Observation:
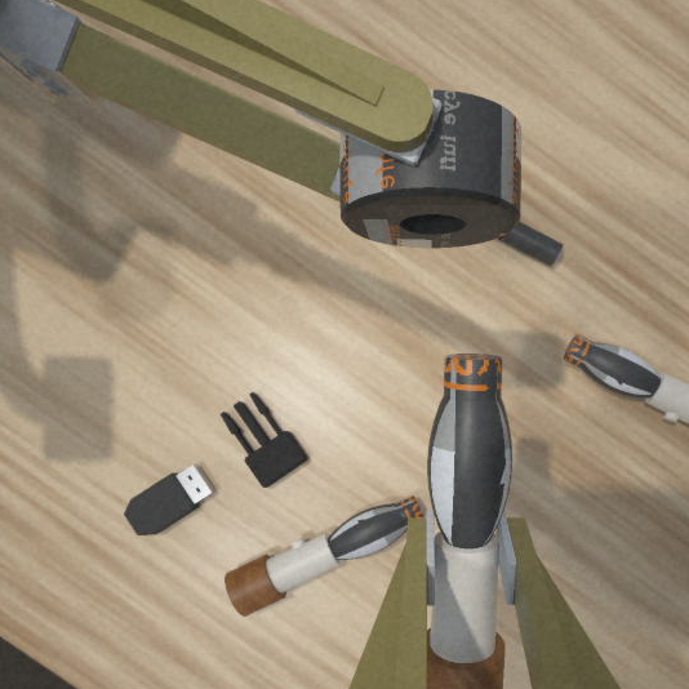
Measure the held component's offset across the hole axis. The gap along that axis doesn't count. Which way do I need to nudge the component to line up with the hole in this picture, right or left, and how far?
Left, 8.1 mm
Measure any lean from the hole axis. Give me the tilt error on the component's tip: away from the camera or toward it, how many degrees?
Toward the camera, 11°
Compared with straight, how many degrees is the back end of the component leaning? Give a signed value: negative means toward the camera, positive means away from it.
+11°
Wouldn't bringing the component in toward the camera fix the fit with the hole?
Yes
